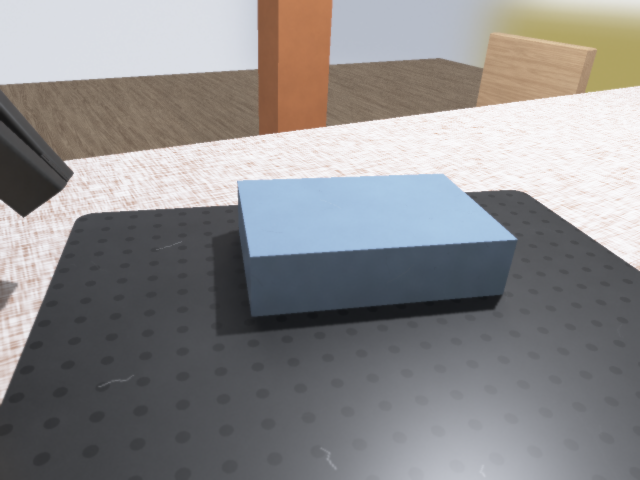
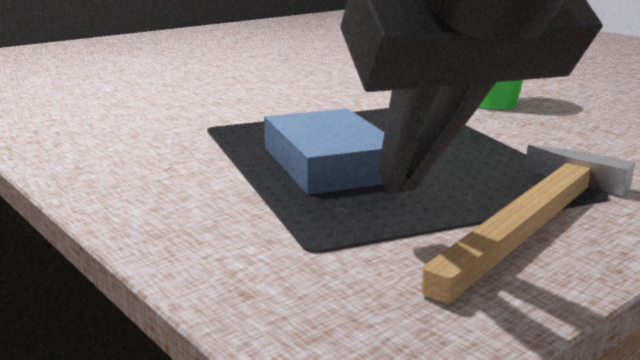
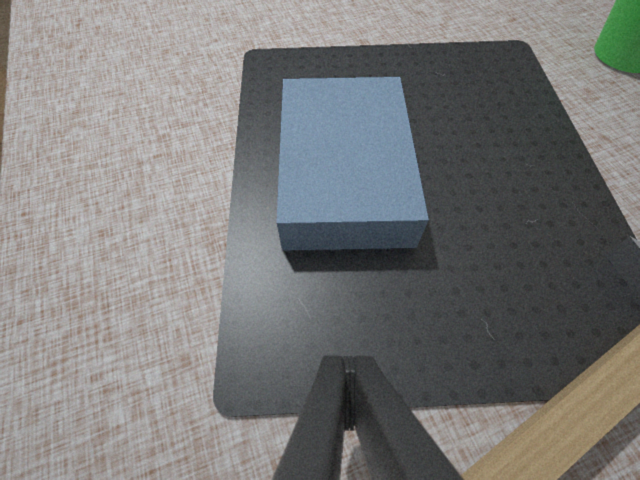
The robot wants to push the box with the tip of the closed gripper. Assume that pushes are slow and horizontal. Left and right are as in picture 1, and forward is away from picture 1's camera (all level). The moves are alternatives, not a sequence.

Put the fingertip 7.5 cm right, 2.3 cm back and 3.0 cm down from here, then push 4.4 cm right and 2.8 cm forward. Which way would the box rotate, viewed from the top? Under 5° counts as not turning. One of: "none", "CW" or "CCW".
none

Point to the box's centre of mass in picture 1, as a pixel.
(362, 234)

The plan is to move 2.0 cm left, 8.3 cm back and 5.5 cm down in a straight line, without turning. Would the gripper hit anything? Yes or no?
Yes
